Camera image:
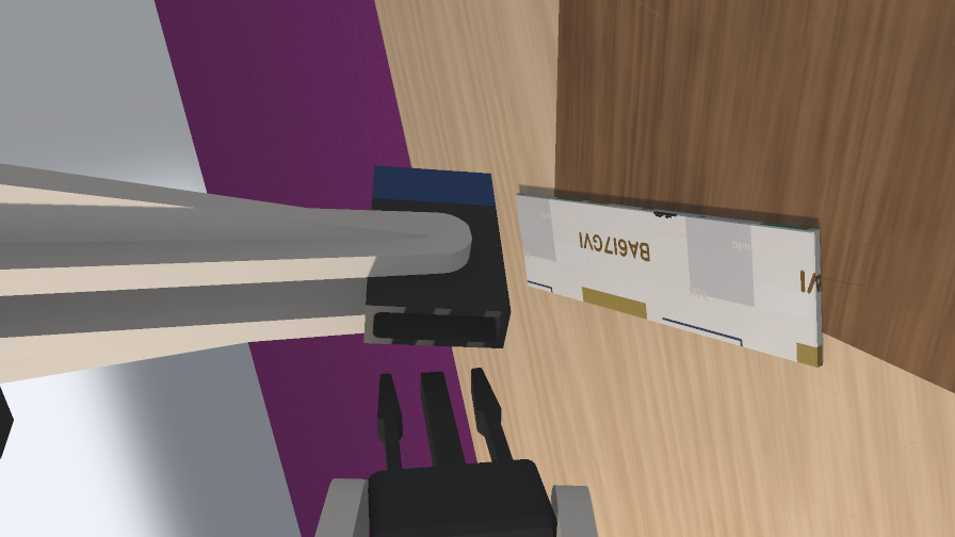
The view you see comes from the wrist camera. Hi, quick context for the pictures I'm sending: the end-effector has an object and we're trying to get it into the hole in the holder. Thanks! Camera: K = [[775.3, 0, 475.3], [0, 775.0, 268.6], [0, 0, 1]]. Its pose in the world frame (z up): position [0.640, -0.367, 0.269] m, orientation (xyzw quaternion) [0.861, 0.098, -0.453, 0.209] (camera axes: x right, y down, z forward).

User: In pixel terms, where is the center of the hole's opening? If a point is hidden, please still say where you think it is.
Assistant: [436, 327]

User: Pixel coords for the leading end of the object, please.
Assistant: [431, 383]

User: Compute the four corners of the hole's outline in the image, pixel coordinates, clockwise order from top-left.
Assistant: [373, 311], [501, 317], [496, 342], [372, 337]

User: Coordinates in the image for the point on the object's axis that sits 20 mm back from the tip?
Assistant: [444, 445]

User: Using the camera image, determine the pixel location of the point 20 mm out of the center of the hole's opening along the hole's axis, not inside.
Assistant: [440, 420]

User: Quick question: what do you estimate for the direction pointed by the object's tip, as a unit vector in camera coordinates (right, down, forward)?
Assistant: [-0.16, -0.36, 0.92]

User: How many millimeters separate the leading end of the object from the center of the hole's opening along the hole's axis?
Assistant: 1.6 mm

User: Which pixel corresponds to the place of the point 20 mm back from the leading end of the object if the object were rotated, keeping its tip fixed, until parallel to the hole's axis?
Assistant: [434, 476]

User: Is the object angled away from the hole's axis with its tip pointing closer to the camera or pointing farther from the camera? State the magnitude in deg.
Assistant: 19.2° farther

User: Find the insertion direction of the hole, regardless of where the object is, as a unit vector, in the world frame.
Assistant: [-0.83, 0.25, -0.50]

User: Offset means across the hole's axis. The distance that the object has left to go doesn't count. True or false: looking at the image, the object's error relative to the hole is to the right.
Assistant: False

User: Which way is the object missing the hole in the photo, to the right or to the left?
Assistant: It's missing it to the left.

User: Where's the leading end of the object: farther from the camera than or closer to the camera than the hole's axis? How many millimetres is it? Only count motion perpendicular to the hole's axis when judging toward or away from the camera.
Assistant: 12.6 mm farther

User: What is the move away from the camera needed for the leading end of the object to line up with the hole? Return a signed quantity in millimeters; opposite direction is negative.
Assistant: -12.6

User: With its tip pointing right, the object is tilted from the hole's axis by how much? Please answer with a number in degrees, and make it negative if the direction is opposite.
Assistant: -5.2

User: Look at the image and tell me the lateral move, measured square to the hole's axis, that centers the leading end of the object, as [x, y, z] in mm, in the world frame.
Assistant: [3.4, 12.2, 0.4]

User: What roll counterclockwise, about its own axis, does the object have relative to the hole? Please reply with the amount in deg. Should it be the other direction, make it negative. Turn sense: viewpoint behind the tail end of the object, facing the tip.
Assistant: +4.1

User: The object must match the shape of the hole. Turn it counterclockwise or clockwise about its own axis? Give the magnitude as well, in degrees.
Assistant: 4.1° clockwise

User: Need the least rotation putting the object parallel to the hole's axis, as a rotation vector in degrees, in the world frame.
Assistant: [9, -5, -17]
